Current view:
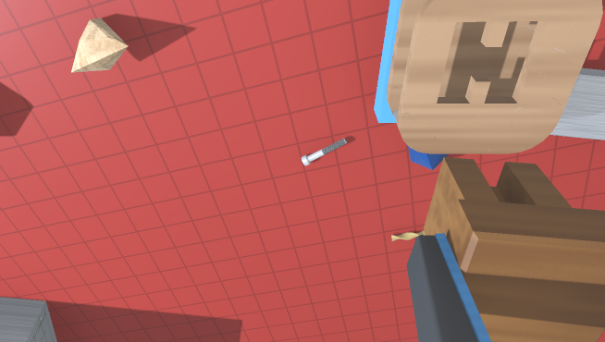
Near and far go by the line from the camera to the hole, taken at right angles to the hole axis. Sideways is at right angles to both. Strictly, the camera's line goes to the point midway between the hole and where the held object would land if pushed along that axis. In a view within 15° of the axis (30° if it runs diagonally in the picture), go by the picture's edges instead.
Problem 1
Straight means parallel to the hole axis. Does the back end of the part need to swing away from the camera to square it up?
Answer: Yes
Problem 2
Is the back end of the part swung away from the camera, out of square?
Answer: No
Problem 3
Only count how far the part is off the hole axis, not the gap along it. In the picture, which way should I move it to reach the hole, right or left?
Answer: right
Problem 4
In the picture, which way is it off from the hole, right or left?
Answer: left
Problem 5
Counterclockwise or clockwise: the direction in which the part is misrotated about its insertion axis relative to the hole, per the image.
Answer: clockwise
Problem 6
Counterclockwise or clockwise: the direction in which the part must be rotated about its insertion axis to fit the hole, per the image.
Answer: counterclockwise
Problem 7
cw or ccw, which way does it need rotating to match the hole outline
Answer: ccw
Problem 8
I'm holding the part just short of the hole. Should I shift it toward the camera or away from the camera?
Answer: I should shift it toward the camera.
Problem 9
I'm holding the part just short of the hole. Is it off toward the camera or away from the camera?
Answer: It's off away from the camera.
